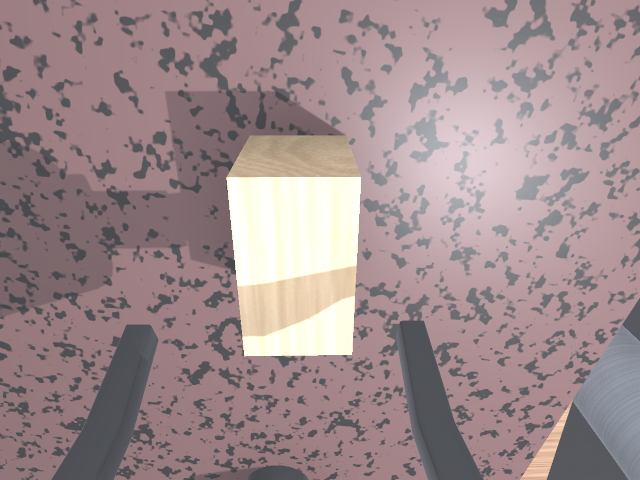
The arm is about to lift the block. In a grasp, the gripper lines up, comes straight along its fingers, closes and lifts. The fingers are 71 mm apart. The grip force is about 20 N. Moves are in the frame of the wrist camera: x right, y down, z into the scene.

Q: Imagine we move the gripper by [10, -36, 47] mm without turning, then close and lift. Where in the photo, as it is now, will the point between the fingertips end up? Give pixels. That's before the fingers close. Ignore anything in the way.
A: [313, 218]

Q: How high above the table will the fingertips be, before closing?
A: 18 mm

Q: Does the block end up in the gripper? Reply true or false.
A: true

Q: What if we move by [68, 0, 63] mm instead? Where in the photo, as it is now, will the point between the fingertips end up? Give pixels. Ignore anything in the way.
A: [445, 300]

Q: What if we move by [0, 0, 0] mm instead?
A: [277, 332]
